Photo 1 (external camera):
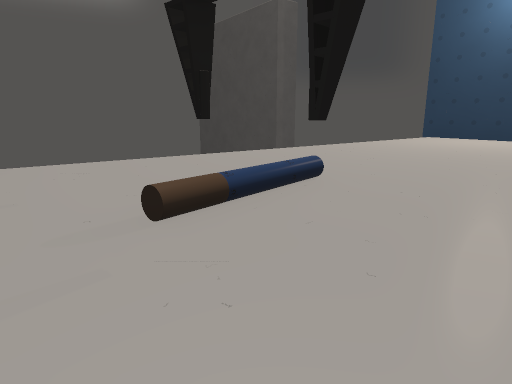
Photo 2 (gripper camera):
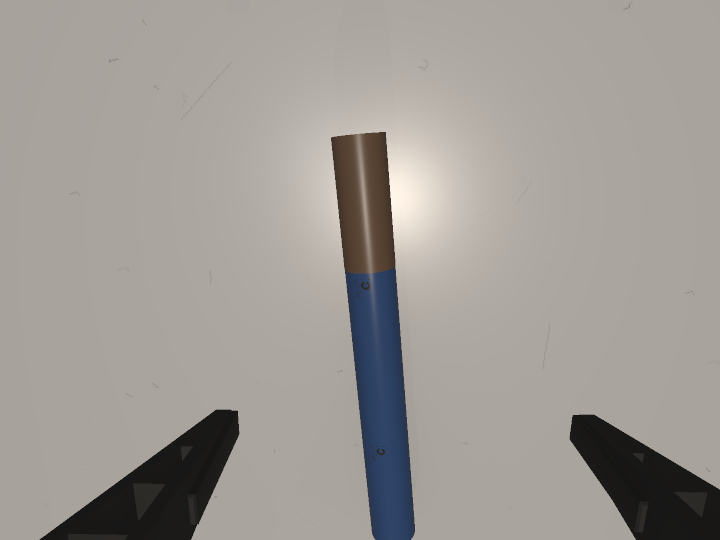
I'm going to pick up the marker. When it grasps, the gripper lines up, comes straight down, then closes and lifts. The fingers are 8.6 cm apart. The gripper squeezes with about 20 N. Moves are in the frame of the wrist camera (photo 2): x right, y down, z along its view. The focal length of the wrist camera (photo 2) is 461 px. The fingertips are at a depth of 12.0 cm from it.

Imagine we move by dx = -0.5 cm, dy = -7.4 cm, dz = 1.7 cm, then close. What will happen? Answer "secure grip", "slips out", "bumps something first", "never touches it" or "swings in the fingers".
secure grip

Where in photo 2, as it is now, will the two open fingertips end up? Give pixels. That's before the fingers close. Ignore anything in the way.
(238, 154) and (527, 155)

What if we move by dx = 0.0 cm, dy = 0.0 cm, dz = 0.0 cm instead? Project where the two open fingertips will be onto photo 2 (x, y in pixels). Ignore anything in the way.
(239, 423) and (570, 427)

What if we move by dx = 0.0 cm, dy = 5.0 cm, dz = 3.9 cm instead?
(268, 530) and (518, 534)

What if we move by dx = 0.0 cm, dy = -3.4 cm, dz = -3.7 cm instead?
(185, 300) and (664, 305)

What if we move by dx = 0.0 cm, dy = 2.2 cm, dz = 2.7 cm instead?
(260, 463) and (531, 468)

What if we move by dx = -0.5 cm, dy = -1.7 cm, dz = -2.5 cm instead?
(185, 377) and (603, 382)

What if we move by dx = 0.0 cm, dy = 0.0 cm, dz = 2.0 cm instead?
(256, 400) and (539, 403)

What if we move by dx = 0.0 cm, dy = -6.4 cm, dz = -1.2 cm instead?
(225, 167) and (594, 169)
